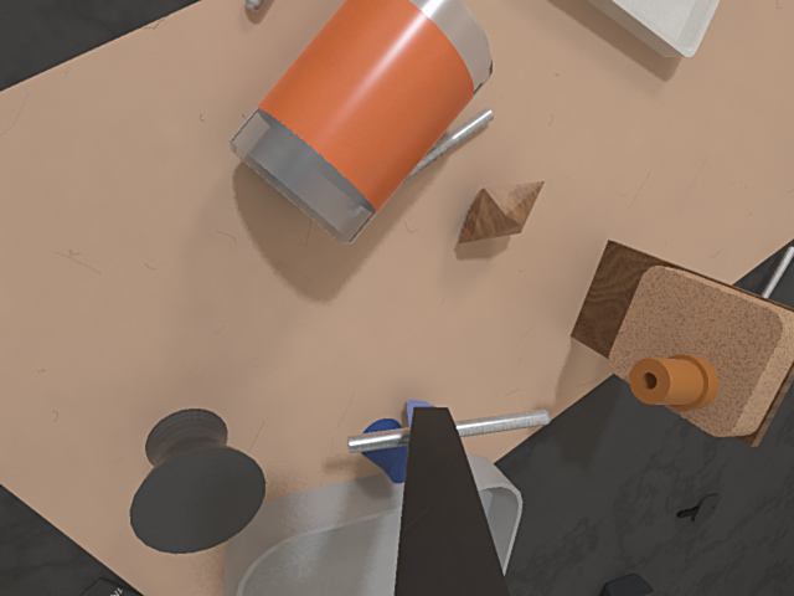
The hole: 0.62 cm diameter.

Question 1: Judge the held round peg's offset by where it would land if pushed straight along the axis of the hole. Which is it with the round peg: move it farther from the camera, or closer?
Move it closer to the camera, 8 mm.
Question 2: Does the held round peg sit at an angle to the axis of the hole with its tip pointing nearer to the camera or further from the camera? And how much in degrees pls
19 degrees nearer
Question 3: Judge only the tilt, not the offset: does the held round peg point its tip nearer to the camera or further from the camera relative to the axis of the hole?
Nearer
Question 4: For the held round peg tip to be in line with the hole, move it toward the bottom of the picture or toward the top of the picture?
Up
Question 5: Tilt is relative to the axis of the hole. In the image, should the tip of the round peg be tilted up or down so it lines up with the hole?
down
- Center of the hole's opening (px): [649, 380]
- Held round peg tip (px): [549, 416]
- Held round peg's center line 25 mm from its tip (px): [481, 426]
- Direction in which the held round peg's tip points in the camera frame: [0.97, -0.07, 0.24]
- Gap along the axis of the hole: 45 mm
